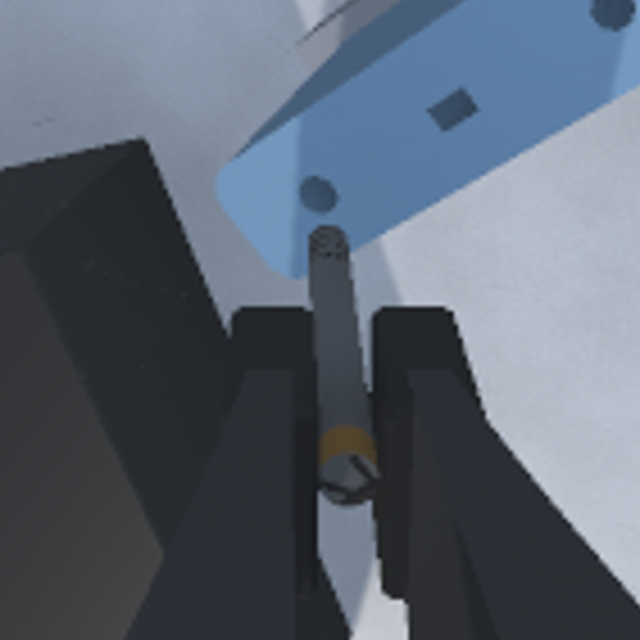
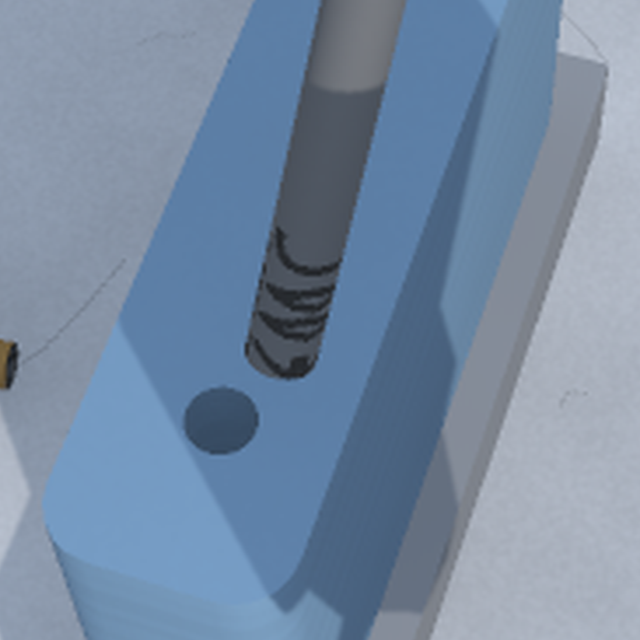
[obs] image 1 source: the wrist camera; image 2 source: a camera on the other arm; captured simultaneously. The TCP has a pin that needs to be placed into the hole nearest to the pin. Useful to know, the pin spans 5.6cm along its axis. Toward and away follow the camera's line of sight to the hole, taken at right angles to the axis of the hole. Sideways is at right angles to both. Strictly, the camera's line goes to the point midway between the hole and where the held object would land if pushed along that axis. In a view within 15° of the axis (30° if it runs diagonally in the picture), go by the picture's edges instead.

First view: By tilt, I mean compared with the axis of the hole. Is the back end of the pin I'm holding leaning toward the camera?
Yes.

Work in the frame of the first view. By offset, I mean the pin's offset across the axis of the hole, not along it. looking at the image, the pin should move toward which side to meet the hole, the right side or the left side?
the left side

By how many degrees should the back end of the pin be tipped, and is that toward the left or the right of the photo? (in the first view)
12°, toward the left.
